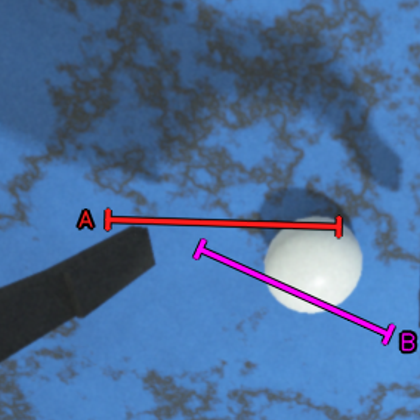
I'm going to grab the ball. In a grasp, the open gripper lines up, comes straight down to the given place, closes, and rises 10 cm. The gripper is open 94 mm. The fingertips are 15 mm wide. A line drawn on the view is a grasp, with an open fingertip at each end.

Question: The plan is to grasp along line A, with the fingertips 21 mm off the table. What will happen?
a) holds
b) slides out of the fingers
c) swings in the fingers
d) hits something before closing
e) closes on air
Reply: d
